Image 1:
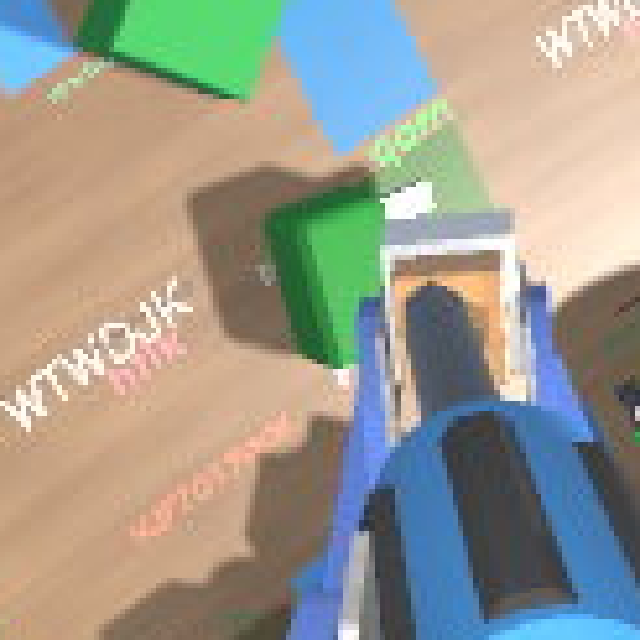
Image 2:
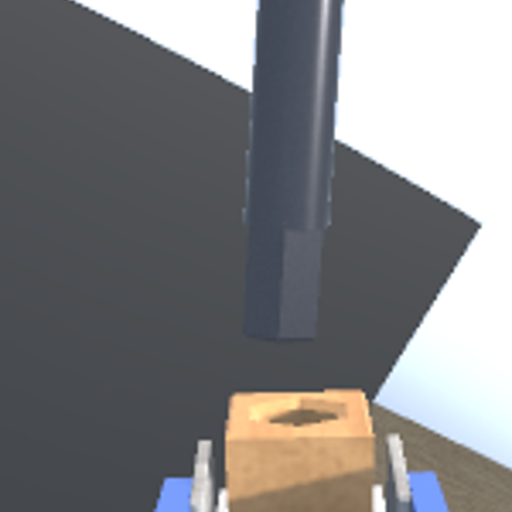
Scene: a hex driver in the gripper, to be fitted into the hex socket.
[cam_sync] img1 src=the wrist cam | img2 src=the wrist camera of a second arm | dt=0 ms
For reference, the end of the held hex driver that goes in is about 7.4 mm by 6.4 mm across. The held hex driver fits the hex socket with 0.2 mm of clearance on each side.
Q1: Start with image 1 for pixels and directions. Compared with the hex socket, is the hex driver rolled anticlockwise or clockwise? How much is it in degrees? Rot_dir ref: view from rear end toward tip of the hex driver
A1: clockwise, 1°
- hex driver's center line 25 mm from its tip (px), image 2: (297, 56)
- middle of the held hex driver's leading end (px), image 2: (279, 336)
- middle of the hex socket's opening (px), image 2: (298, 410)
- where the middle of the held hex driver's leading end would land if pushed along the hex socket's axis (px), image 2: (280, 399)
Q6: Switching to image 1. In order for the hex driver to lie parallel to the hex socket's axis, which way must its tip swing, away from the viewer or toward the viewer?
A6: toward
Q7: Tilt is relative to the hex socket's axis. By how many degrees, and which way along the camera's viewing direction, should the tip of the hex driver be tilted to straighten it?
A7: 4° toward the camera
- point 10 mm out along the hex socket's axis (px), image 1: (450, 358)
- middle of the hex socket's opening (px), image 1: (451, 332)
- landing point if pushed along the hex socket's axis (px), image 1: (434, 298)
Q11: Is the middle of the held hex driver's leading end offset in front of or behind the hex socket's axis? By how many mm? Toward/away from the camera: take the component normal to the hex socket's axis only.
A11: in front, 3.8 mm
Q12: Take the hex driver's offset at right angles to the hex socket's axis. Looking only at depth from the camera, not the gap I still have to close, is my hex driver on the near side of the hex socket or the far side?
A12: It's on the near side.
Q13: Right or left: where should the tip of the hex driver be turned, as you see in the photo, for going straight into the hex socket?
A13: right
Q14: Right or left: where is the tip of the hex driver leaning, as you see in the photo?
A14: left
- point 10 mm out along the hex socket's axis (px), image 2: (295, 299)
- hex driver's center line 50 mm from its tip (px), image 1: (468, 432)
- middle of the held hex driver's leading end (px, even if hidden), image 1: (432, 312)
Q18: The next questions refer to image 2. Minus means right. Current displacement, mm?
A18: 1.5 mm
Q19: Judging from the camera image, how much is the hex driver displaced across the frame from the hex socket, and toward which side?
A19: 1.5 mm toward the left
